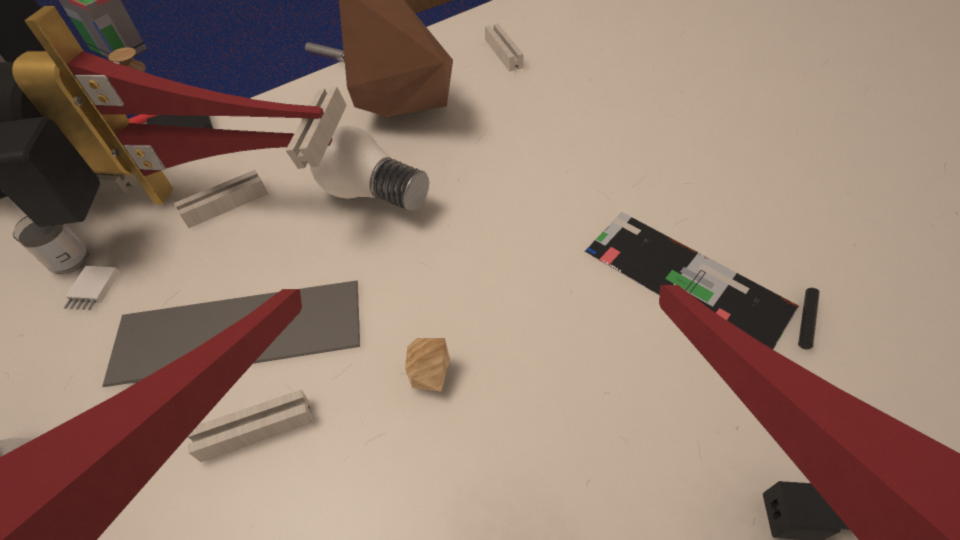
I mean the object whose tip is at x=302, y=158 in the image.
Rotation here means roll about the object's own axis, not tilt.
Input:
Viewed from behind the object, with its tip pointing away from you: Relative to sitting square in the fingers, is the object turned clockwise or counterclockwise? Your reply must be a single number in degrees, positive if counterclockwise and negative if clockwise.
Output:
-11
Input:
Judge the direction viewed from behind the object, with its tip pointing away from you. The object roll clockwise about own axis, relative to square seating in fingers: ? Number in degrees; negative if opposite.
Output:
11
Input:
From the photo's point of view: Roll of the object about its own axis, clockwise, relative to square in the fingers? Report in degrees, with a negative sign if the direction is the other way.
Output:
-11
